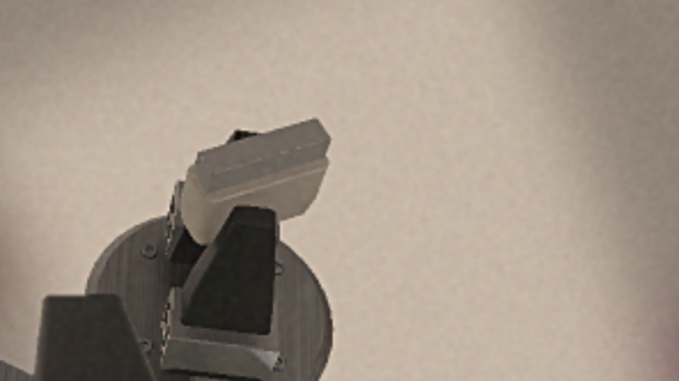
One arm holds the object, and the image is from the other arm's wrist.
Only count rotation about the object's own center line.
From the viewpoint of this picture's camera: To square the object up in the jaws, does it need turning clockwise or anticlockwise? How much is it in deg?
28.7 deg clockwise
